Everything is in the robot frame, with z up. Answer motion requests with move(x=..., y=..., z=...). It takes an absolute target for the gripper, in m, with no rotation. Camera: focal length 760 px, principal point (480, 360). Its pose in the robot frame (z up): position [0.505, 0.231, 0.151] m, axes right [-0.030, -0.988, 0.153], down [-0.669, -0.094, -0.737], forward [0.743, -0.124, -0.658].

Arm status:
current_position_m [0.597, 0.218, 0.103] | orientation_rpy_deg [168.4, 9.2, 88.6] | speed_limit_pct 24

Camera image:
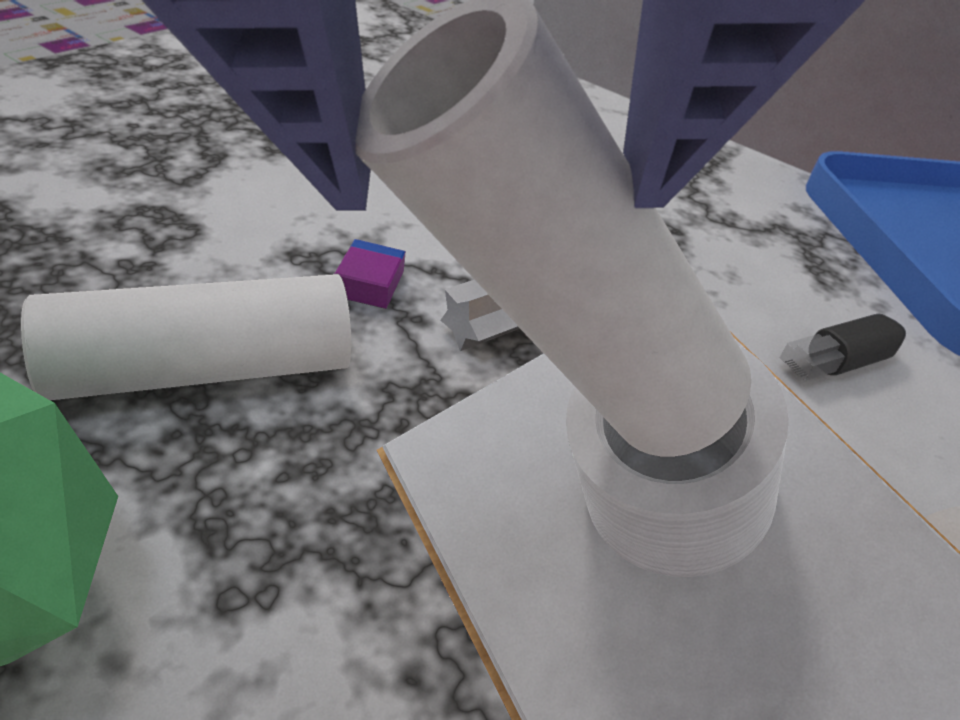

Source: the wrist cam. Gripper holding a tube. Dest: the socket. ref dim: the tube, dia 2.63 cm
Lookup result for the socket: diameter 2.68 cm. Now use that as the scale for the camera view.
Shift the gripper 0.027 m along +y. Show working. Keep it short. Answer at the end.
Now at [0.597, 0.218, 0.103]
Move by [0.000, 0.027, 0.000]
x: 0.597 + 0.000 = 0.597
y: 0.218 + 0.027 = 0.245
z: 0.103 + 0.000 = 0.103
Answer: move(x=0.597, y=0.245, z=0.103)
